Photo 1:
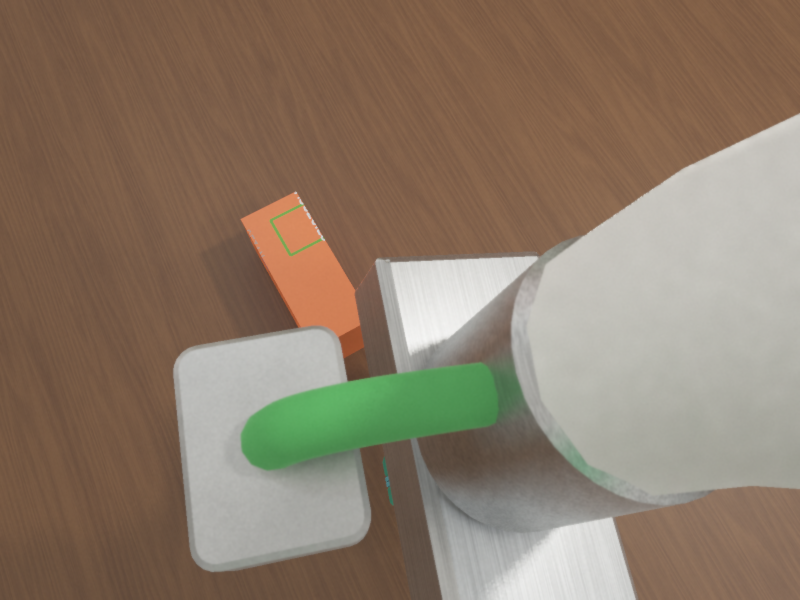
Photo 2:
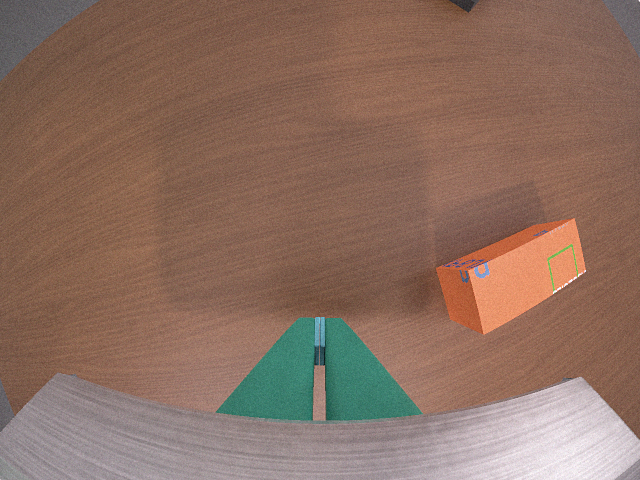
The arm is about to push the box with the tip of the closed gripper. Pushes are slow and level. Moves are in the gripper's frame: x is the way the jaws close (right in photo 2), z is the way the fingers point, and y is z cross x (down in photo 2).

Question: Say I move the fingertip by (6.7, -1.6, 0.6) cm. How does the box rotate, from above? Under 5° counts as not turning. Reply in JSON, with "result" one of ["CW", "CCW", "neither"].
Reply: {"result": "neither"}
